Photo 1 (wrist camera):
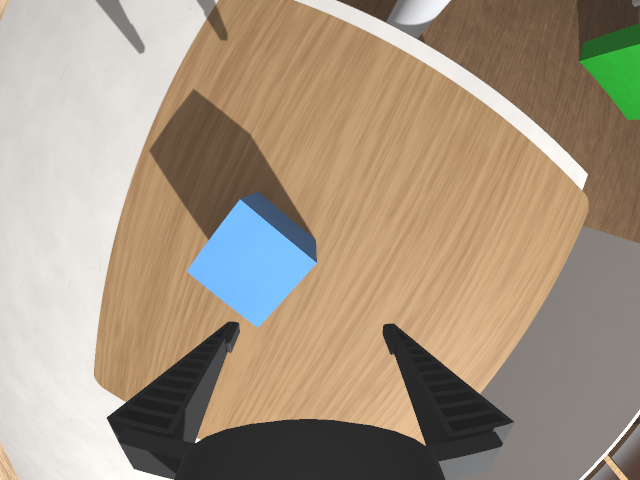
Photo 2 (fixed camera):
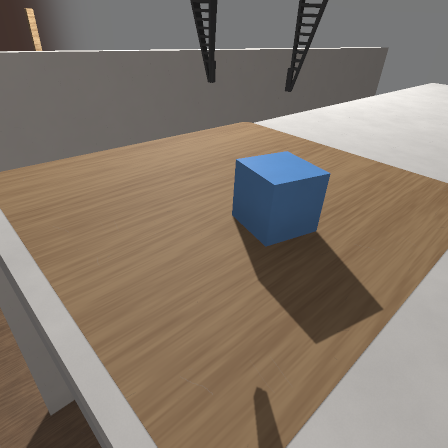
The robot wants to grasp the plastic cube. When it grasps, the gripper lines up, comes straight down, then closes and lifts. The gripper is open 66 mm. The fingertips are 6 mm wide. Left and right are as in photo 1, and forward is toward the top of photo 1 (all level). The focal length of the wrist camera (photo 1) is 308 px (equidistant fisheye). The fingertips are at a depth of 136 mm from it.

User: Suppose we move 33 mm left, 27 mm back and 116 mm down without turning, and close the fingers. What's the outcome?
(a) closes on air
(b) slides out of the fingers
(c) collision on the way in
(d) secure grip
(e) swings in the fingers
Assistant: b
